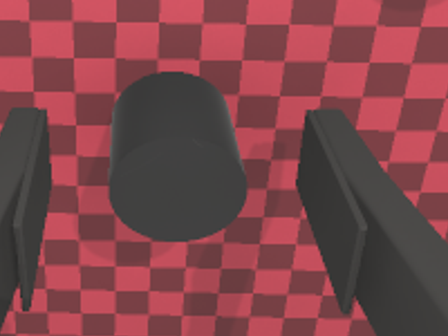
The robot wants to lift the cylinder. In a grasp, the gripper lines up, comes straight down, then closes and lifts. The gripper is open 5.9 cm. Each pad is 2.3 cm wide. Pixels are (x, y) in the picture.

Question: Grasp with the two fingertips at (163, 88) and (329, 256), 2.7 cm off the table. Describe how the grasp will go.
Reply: The fingers miss it, and close on air.
